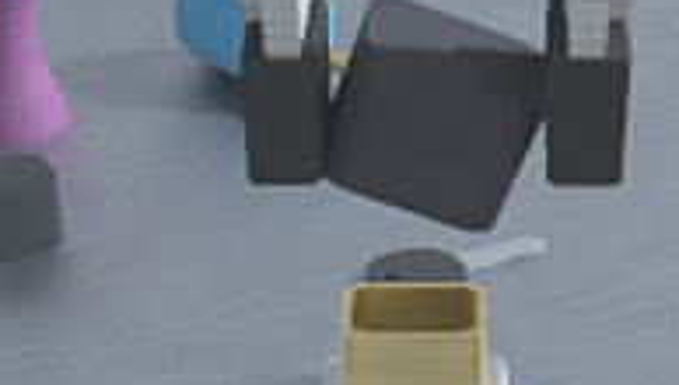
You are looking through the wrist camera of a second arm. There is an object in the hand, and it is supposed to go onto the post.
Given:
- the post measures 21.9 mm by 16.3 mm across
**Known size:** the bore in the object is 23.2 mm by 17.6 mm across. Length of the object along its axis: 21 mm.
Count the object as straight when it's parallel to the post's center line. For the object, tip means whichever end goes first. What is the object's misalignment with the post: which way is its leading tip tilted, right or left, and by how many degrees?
Left, 21 degrees

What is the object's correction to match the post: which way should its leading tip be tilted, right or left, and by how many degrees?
Right, 21 degrees

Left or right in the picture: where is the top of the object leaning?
Right

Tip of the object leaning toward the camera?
No

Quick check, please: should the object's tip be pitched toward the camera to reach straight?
Yes

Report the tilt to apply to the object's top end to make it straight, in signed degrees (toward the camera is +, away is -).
-4°

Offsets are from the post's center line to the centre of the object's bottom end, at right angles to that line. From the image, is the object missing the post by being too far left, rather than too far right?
Yes

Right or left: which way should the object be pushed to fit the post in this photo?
It should be pushed to the right.

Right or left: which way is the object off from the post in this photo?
It's off to the left.

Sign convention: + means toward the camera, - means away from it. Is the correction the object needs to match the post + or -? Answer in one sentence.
The correction is +.
